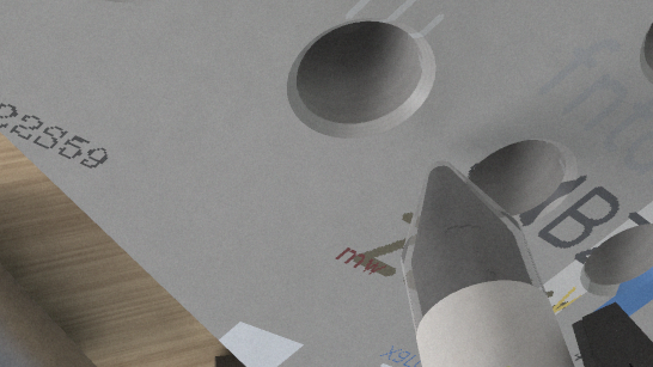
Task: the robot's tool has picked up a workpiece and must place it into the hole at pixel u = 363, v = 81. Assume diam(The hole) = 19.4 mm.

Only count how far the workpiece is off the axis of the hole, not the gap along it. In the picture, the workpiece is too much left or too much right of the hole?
Too much right
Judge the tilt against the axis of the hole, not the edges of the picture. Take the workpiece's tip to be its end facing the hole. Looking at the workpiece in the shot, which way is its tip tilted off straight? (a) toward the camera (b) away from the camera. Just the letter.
b
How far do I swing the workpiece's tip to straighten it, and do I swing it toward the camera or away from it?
1.8°, toward the camera
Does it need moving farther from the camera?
No.
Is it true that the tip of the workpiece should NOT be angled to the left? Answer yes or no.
no
